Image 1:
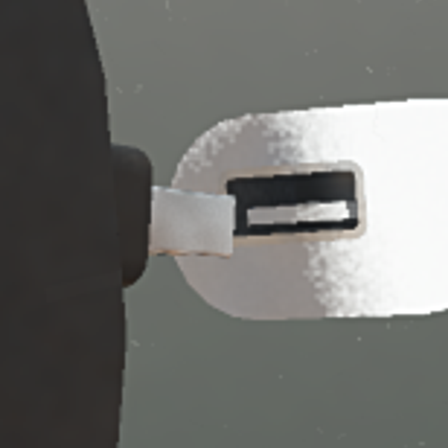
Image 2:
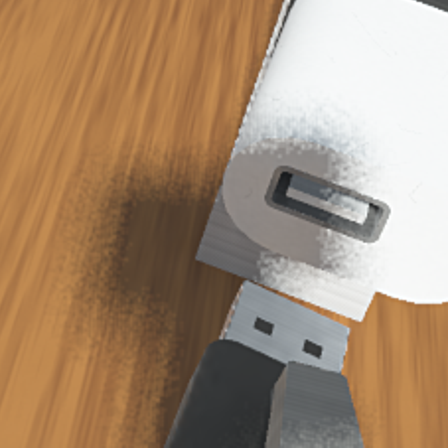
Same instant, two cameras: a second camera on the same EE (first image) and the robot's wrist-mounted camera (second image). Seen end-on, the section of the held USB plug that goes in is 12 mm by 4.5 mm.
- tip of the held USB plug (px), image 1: (167, 225)
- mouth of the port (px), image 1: (291, 203)
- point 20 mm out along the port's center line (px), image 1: (159, 217)
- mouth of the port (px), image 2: (327, 204)
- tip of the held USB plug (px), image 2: (290, 318)
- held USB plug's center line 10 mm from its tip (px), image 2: (271, 382)
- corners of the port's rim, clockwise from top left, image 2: (282, 169), (385, 208), (371, 239), (270, 201)
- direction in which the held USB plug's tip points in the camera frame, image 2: [0.20, -0.37, 0.91]
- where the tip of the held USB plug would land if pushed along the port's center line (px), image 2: (321, 207)
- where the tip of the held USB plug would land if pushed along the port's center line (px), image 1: (287, 211)
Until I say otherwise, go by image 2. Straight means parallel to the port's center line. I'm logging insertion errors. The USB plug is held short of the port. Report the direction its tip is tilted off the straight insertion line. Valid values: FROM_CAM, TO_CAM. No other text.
FROM_CAM
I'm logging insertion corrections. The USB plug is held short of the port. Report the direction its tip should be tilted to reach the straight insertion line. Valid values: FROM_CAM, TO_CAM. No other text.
TO_CAM
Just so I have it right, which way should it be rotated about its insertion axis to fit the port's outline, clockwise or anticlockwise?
Anticlockwise
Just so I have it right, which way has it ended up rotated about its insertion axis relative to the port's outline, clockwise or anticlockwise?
Clockwise
